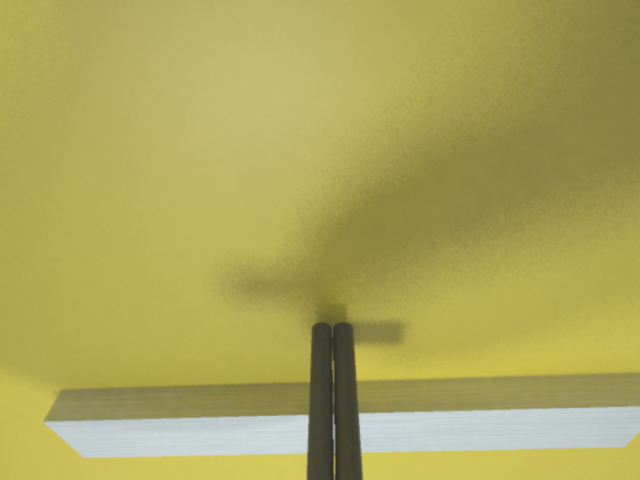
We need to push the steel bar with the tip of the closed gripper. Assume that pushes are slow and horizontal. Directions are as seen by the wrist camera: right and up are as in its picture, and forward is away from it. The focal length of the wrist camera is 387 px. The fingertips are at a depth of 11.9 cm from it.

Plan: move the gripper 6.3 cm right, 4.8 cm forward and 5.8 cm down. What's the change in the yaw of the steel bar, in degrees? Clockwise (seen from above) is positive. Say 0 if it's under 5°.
25
